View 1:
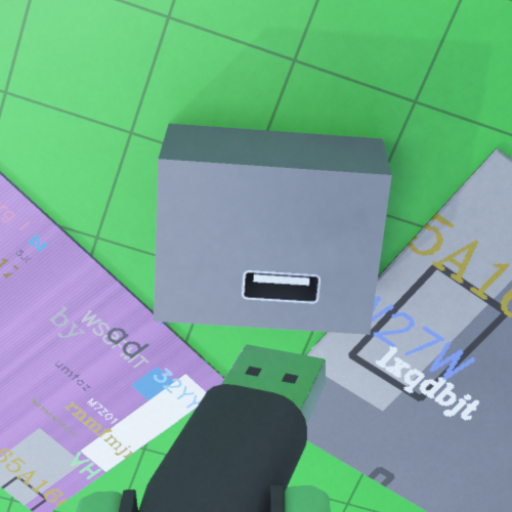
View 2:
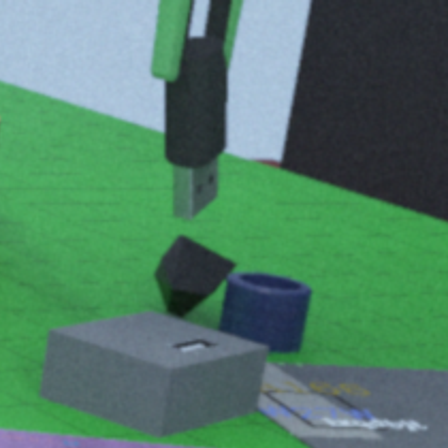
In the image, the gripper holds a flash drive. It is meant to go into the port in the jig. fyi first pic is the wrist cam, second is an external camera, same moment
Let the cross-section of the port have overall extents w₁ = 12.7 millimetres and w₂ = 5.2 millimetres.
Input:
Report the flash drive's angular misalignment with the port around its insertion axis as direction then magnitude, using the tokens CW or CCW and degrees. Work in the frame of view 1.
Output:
CCW 6.1
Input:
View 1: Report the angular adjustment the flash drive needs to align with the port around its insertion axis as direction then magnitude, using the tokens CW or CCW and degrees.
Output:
CW 6.1
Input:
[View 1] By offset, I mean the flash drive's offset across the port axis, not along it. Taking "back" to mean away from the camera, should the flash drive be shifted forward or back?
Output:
back
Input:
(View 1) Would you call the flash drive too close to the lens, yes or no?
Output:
Yes
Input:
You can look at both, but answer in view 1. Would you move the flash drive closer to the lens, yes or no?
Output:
No
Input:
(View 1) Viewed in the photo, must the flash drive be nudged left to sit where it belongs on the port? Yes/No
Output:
Yes
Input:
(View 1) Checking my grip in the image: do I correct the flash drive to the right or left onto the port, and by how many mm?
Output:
Left, 1 mm
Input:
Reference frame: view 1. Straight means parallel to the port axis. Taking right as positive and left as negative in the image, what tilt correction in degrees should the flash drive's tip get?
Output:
-19.2°
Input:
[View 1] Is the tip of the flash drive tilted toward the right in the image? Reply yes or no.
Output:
yes
